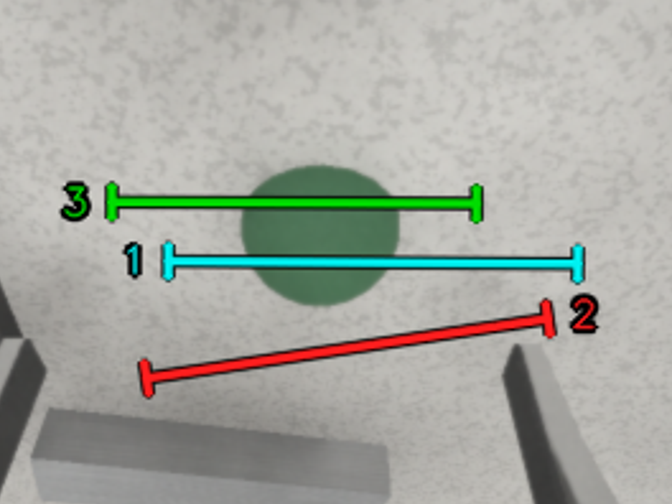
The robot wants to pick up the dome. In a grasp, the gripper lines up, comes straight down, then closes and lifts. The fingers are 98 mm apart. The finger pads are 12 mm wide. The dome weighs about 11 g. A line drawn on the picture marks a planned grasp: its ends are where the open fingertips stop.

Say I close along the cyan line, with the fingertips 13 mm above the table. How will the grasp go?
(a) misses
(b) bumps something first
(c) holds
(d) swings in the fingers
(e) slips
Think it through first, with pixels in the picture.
Open fingertips: (168, 261) and (577, 263)
Way in: clear.
The fingers overlap it by 7 mm from their tips.
They meet a corner or a slope.
That's too steep for friction to hold.
Answer: e
